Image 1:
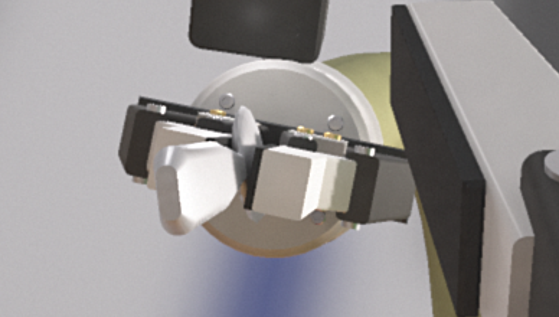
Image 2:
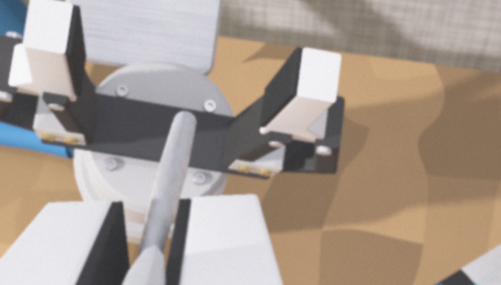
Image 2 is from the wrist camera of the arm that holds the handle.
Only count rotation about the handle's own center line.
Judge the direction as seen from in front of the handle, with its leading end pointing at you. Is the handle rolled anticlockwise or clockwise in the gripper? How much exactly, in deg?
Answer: anticlockwise, 19 degrees
